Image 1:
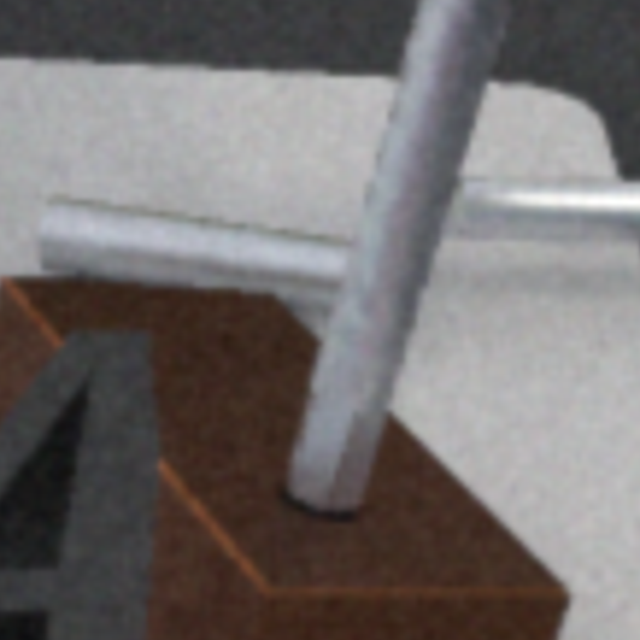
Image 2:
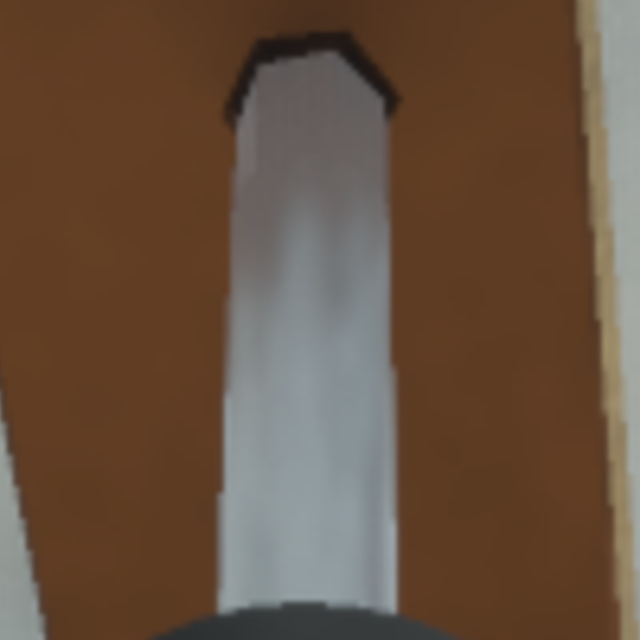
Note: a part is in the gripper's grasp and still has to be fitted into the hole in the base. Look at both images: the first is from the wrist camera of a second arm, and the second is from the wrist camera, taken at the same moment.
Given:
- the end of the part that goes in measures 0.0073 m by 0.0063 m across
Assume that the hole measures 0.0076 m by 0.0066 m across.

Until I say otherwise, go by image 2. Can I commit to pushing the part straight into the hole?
Not yet. Roll the part 6° clockwise, as seen from its tail end. Then push it straight in.

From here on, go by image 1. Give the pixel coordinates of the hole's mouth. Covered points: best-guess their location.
(320, 500)

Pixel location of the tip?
(321, 495)

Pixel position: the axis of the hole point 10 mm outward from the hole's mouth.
(349, 399)

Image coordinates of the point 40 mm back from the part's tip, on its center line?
(445, 73)

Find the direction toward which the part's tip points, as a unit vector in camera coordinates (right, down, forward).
[-0.28, 0.88, 0.39]

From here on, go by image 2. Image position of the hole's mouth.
(310, 106)

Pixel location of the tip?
(310, 111)

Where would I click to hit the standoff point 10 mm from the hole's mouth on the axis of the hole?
(309, 217)

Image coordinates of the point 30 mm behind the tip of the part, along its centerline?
(308, 476)

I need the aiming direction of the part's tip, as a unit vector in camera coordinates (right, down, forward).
[0.00, -0.70, 0.71]

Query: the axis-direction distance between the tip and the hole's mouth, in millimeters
0.5 mm

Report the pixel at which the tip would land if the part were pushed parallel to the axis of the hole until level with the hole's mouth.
(310, 106)

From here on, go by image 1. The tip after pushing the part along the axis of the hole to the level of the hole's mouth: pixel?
(320, 499)
